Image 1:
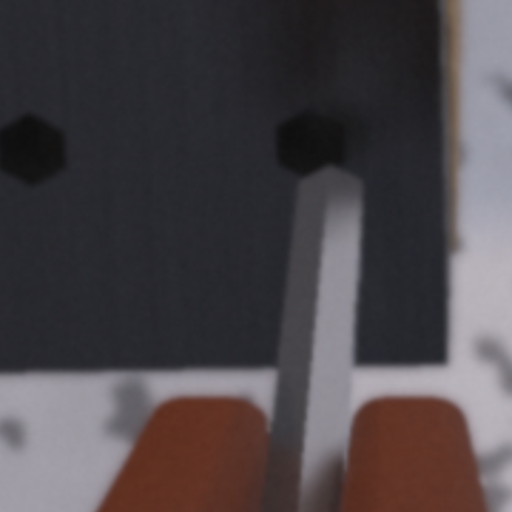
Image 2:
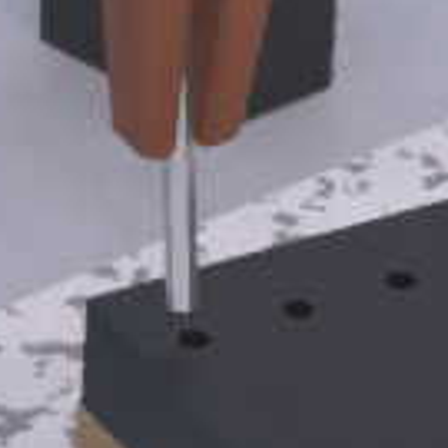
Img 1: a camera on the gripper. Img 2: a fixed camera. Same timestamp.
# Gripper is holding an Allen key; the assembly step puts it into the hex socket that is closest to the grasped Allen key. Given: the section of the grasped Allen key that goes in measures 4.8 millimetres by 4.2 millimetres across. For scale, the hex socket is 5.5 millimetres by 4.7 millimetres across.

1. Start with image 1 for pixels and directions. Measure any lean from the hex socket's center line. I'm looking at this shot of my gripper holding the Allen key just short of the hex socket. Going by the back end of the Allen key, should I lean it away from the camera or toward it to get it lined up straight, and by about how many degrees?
Toward the camera, 8°
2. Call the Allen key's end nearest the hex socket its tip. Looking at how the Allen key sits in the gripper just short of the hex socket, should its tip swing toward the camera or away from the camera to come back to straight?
Its tip should swing 8° away from the camera.
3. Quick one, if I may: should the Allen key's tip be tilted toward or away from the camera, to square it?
Away
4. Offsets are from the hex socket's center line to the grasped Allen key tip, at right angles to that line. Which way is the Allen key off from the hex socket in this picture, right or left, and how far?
Right, 2.0 mm
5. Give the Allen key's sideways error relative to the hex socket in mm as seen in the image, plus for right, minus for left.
+2.0 mm
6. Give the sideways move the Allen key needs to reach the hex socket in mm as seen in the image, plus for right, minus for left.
-2.0 mm
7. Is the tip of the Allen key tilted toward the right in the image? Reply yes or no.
no
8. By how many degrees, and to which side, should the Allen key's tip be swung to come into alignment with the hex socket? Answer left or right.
2 degrees, right
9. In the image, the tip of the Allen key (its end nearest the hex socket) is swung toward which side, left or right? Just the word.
left
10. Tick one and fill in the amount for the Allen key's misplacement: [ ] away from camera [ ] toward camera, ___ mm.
Away from camera, 0.9 mm
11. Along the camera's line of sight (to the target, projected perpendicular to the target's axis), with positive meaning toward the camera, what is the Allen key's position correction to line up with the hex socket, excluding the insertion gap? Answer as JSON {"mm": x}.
{"mm": 0.9}
